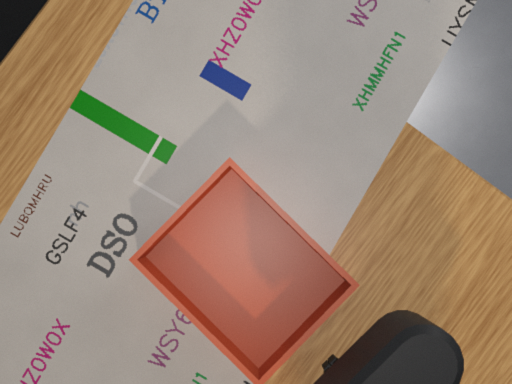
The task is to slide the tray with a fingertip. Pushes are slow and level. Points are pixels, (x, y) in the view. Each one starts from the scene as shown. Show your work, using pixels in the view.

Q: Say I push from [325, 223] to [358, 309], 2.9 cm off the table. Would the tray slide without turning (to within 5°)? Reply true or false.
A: Center of mass: [244, 269]
Looking along the push, its line passes 6.3 cm left of the center of mass.
Pushing on the left turns it clockwise.
Answer: false

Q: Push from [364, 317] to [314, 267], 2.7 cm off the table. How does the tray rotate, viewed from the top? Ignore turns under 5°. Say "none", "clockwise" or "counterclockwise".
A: Center of mass: [244, 269]
Looking along the push, its line passes 3.5 cm right of the center of mass.
Pushing on the right turns it counterclockwise.
Answer: counterclockwise

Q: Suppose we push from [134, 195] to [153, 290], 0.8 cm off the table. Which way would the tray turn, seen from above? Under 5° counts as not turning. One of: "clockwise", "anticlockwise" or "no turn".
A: Center of mass: [244, 269]
Looking along the push, its line passes 6.6 cm right of the center of mass.
Pushing on the right turns it counterclockwise.
Answer: anticlockwise
